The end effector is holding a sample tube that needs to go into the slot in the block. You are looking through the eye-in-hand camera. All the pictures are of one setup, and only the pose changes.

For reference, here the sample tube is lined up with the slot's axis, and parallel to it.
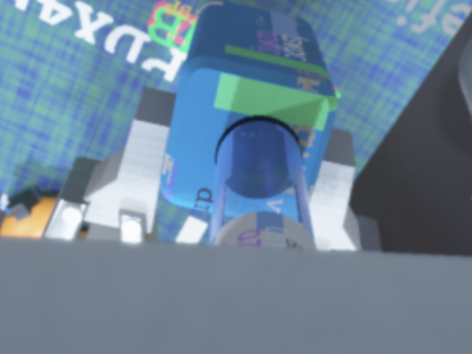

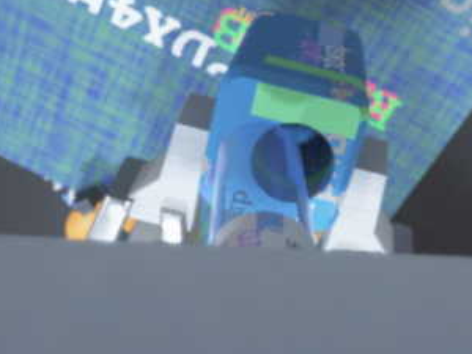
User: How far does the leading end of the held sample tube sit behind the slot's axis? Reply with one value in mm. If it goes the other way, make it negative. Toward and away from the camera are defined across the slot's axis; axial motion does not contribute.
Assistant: -3.0

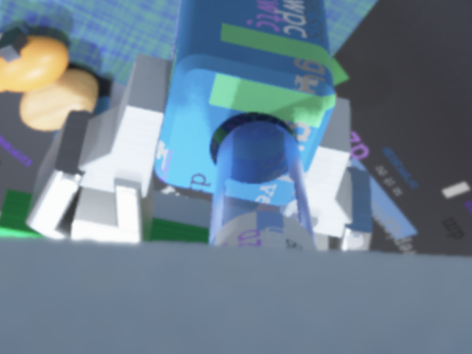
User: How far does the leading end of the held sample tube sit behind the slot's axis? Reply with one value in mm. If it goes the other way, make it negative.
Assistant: 1.1
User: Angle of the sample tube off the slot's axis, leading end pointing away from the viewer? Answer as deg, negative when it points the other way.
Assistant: 18
